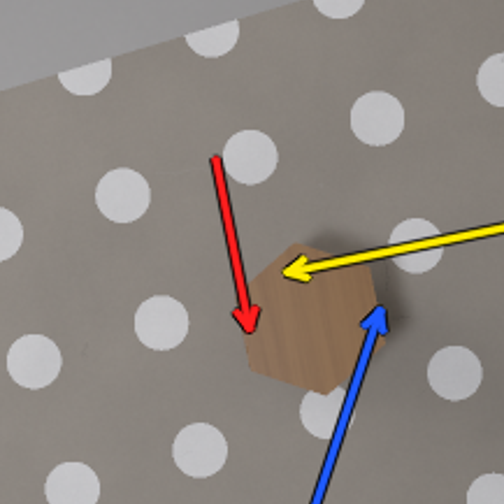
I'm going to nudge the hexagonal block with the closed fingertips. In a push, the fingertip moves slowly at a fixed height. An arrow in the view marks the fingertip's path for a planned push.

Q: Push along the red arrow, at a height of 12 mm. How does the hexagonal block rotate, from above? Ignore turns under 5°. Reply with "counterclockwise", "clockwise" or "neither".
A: counterclockwise

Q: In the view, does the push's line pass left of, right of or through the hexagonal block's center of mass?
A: Left of it

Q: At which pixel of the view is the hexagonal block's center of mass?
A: (305, 319)
